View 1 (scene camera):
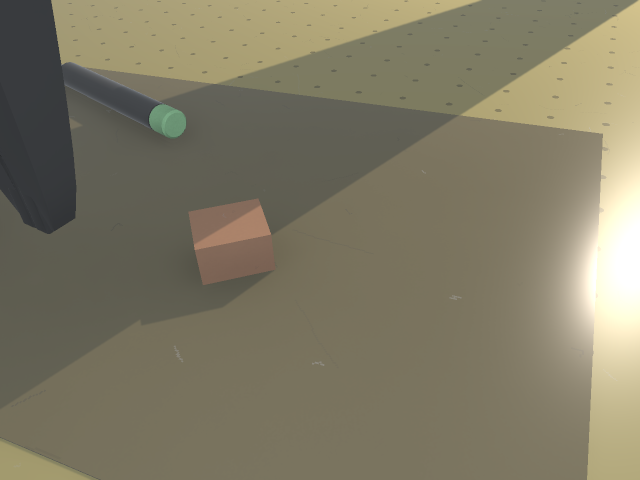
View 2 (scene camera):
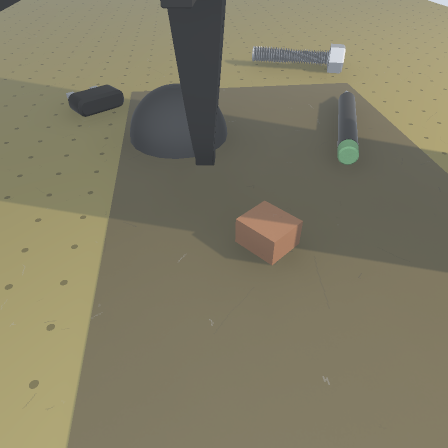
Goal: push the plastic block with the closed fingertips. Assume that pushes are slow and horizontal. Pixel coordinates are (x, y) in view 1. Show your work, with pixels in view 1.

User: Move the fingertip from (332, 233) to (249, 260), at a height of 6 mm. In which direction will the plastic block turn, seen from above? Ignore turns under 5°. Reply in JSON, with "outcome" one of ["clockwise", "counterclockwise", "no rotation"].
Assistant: Center of mass: (231, 240)
Looking along the push, its line passes 11 mm left of the center of mass.
Pushing on the left turns it clockwise.
Answer: {"outcome": "clockwise"}
